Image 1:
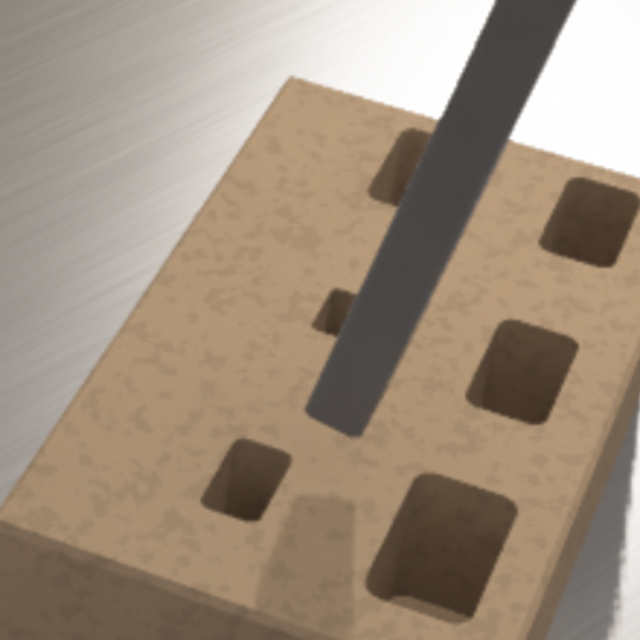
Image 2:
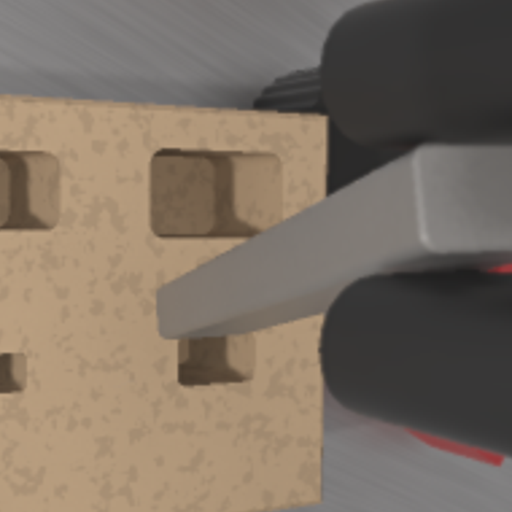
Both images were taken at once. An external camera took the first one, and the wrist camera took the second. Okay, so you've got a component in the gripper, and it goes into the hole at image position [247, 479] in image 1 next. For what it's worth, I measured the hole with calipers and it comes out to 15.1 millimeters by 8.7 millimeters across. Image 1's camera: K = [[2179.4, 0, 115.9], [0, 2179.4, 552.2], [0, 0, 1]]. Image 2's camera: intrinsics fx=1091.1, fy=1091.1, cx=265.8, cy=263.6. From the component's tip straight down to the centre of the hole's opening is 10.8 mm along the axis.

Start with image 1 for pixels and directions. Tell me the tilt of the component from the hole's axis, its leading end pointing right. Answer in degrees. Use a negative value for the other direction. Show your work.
Leading end at [343, 403]
50 mm back along its center line: [500, 77]
If it were straight, that would be at [399, 88]
The difference has a component of 100.2 px right
At about 8.52 px/mm, that's 100.2 / 8.52 = 11.8 mm
Its tail end leans asin(11.8 / 50) = 14° that way, so its leading end points left
Answer: -14

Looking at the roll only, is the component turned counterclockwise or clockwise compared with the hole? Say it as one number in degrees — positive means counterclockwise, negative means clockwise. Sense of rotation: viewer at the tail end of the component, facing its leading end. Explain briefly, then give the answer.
Across its leading end, its midline runs from [315, 389] to [372, 417]
Matched to the hole, that would run from [315, 389] to [372, 418]
So it's rolled about 1° counterclockwise
Answer: +1

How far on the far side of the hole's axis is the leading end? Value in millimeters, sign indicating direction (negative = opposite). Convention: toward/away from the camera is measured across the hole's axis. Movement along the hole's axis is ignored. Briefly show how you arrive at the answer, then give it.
Image 1: leading end at [343, 403], hole at [247, 479]
Image 2: leading end at [202, 310], hole at [217, 358]
Let g be the gap along the axis, d the offset away from image 1's camera, and s the offset to the right in image 1
s ≈ 11.2 mm
In image 1 it looks 11.8 mm out along the axis: 0.72 g + 0.7 d - 0.02 s = 11.8
In image 2 it looks -4.1 mm out along the axis: 0.5 g - 0.75 d - 0.43 s = -4.1
Solving: g = 10.7 mm, d = 6.2 mm
Answer: +6.2

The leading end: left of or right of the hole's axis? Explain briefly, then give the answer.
Leading end at [343, 403], hole at [247, 479]
Gap along the axis ≈ 10.8 mm
Pushed straight in, it lands at [333, 461]
Its miss has a component of 82.8 px right
Scale that way ≈ 7.37 px/mm
Offset = 82.8 / 7.37 = 11.2 mm
Answer: Right

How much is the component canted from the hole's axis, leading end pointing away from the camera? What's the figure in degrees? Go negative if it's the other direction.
-10
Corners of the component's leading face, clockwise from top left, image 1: [330, 365], [385, 393], [358, 443], [300, 414]
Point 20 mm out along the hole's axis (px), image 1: [262, 369]
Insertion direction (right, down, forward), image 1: [-0.05, 0.68, 0.73]
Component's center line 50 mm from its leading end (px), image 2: [313, 268]
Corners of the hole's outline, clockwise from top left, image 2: [177, 335], [255, 330], [255, 380], [177, 387]
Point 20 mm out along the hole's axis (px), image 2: [279, 374]
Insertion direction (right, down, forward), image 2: [-0.52, -0.05, 0.85]
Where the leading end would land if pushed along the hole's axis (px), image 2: [171, 305]

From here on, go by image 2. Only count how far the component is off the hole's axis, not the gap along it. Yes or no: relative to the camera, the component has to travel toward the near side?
No

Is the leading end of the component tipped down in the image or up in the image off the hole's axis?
Down
